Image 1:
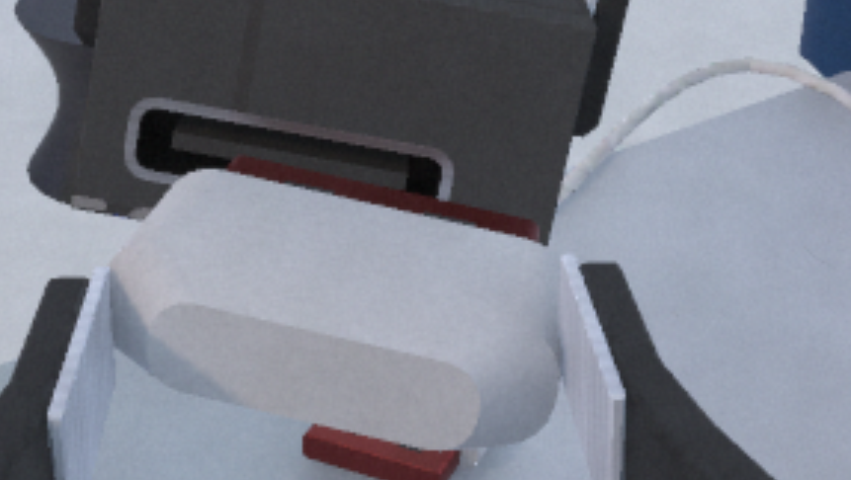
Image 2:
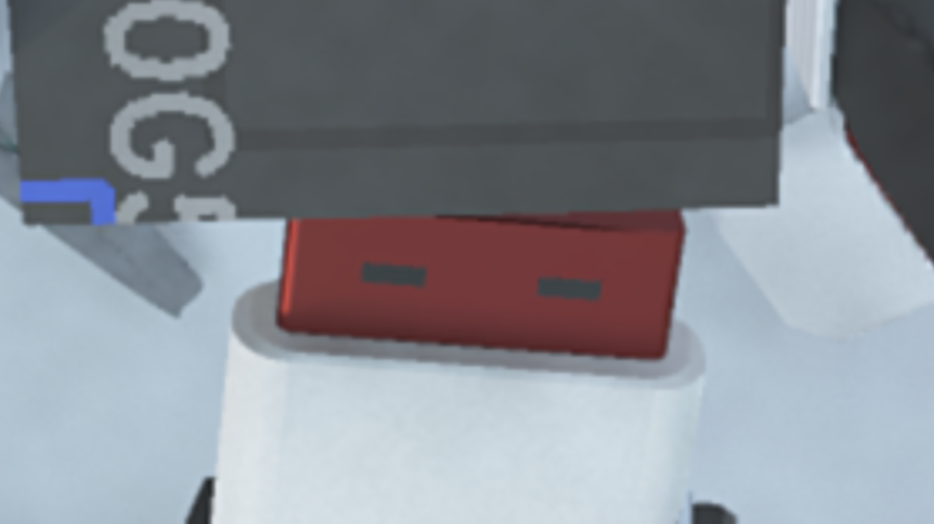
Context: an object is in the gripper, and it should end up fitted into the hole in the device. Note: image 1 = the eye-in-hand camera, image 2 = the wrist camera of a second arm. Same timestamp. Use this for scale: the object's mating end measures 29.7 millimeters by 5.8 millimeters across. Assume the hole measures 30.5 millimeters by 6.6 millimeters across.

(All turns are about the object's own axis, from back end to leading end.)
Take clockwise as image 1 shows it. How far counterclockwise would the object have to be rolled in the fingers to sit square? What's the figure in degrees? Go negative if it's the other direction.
11

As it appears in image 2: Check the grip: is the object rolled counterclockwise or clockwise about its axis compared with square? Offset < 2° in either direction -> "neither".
Counterclockwise

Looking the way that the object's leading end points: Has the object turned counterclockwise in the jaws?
No
